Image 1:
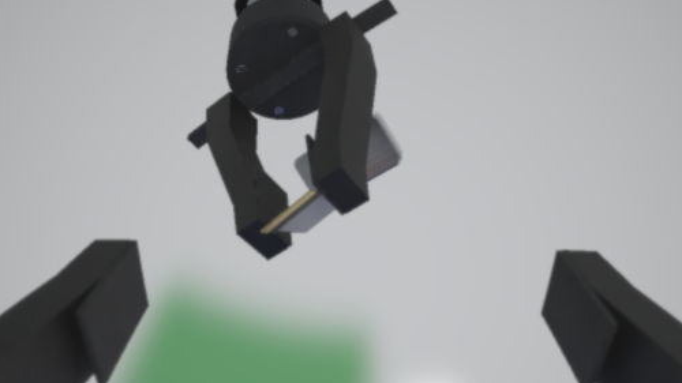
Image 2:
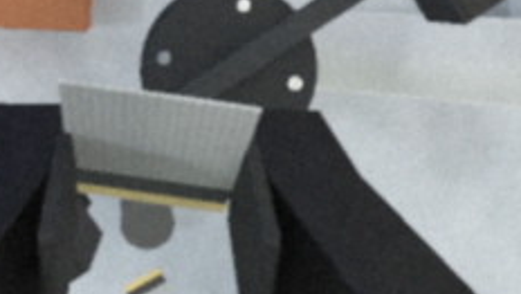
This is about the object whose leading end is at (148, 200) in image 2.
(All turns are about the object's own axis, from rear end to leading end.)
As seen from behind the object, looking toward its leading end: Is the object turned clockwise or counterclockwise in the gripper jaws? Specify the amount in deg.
Clockwise, 7°

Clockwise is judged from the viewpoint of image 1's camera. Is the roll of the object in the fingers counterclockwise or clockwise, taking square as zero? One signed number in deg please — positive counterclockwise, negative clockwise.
7

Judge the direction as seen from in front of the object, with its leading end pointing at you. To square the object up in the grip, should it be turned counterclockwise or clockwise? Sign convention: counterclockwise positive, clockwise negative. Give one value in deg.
-7
